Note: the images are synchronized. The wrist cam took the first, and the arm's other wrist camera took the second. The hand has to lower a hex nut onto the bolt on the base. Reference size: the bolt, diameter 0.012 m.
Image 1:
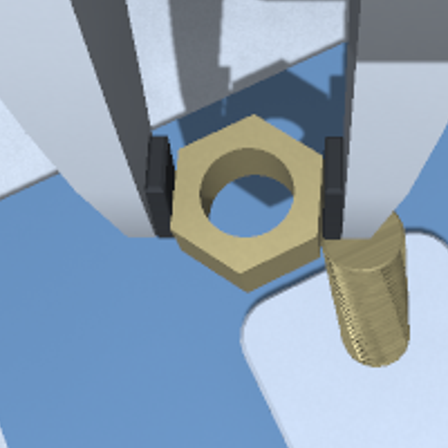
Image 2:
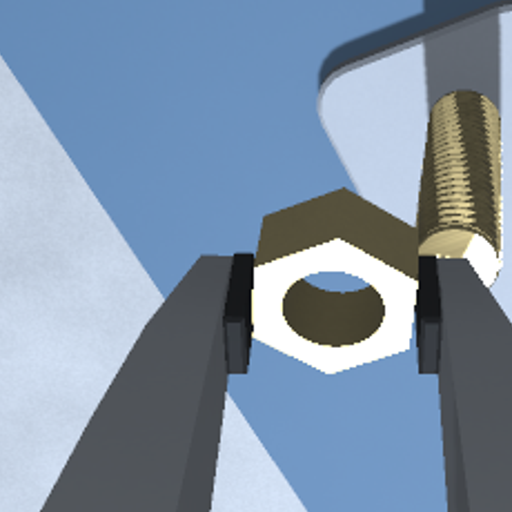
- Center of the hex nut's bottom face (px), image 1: (254, 216)
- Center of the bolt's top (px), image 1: (362, 233)
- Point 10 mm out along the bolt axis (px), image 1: (358, 201)
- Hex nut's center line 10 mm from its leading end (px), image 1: (247, 192)
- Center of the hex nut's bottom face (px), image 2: (339, 255)
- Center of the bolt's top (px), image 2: (456, 265)
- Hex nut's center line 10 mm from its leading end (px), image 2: (333, 308)
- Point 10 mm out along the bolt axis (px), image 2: (453, 309)
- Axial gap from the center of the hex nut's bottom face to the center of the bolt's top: 2.5 mm
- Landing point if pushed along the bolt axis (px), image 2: (341, 245)
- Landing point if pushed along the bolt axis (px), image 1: (256, 224)

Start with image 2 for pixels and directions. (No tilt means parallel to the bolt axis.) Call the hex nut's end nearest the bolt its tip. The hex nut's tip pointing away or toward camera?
toward

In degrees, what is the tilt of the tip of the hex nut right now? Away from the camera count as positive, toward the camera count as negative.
-7°

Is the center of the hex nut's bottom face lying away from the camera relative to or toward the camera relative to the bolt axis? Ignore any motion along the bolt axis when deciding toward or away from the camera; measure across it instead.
Toward

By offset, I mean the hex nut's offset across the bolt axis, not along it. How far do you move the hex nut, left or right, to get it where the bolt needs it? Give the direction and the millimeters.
15.0 mm right

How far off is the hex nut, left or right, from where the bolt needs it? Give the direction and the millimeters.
15.0 mm left

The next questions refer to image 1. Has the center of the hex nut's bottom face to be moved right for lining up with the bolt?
Yes

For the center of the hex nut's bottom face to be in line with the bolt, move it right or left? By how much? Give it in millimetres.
Right, 14.2 mm

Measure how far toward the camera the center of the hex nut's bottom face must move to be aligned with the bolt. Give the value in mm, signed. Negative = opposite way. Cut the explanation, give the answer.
5.1

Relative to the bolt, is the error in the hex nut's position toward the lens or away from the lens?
Away from the lens
